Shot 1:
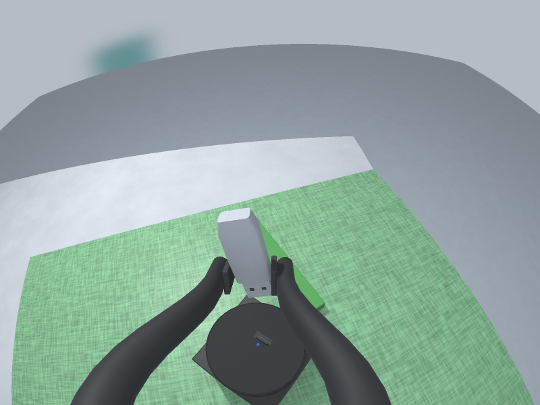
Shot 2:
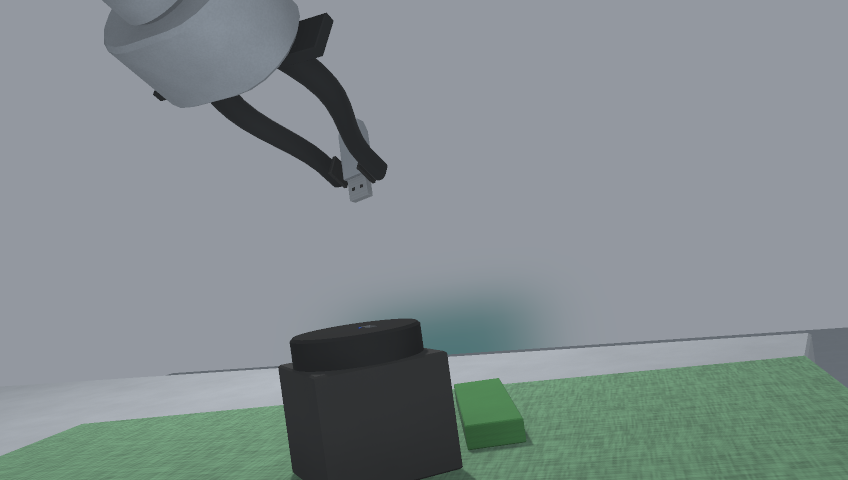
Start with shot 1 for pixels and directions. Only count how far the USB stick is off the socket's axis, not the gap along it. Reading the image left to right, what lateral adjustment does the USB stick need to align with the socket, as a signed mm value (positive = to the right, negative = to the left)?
-3.9 mm
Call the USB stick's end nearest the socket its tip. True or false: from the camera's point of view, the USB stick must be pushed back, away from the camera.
False
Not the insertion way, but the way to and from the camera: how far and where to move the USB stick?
3.3 mm closer to the camera
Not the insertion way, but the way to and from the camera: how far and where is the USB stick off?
3.3 mm too far from the camera
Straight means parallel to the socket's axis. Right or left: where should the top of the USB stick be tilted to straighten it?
right
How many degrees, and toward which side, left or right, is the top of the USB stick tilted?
6.9 degrees, left
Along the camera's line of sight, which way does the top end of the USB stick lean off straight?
Away from the camera
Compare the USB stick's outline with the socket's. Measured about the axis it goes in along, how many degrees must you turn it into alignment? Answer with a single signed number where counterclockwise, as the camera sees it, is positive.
-34.4 degrees
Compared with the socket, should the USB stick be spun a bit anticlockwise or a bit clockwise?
clockwise
